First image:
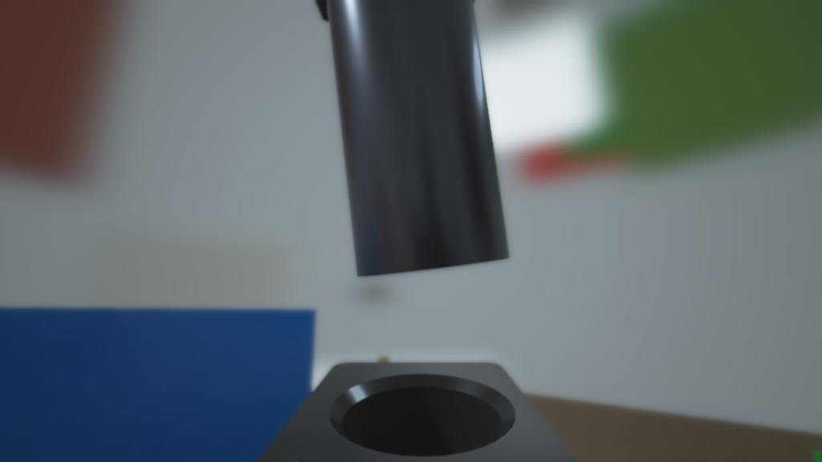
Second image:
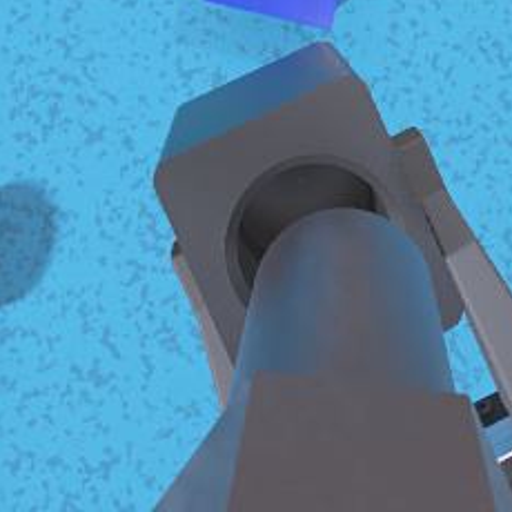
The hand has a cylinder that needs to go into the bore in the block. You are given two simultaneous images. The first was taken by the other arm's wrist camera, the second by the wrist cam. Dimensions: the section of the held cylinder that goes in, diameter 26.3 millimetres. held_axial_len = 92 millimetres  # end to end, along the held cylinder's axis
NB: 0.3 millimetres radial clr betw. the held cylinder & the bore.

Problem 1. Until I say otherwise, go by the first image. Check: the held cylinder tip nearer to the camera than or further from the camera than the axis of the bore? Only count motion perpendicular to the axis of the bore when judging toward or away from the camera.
nearer
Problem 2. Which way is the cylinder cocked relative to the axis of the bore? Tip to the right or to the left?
right
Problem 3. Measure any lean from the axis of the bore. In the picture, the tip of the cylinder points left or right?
right
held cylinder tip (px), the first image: [433, 266]
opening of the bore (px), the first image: [422, 404]
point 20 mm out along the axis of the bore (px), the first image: [422, 287]
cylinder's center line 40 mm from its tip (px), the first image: [405, 49]
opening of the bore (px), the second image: [316, 246]
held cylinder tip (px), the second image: [343, 298]
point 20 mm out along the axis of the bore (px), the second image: [327, 290]
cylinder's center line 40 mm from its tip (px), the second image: [342, 466]
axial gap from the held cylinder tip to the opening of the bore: 24 mm
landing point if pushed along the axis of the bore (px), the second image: [328, 244]
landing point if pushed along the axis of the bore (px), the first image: [433, 406]
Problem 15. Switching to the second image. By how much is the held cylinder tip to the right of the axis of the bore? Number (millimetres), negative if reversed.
2
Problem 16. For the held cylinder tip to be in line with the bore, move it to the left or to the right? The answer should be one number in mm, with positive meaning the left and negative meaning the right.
2
